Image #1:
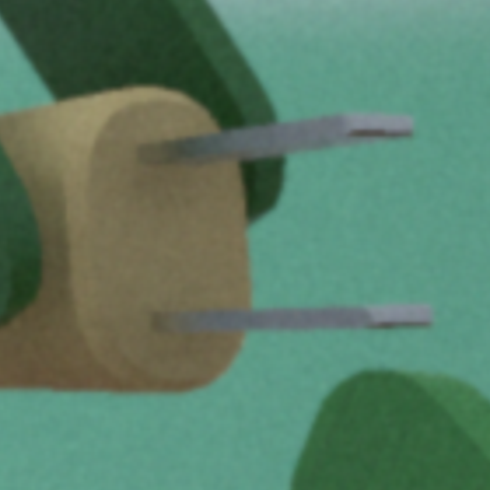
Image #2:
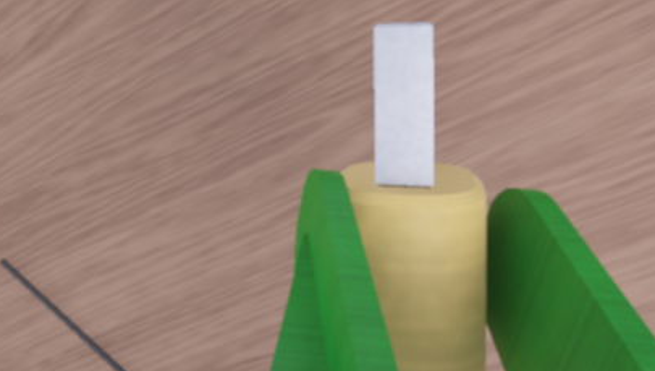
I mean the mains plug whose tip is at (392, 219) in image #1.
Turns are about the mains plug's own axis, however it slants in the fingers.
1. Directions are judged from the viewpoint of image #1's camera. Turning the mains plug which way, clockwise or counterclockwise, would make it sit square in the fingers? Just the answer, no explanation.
counterclockwise
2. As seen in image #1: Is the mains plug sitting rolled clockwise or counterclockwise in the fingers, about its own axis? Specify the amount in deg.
clockwise, 17 degrees
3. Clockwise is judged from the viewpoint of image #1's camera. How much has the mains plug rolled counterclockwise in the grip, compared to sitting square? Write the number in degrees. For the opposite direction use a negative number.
-17
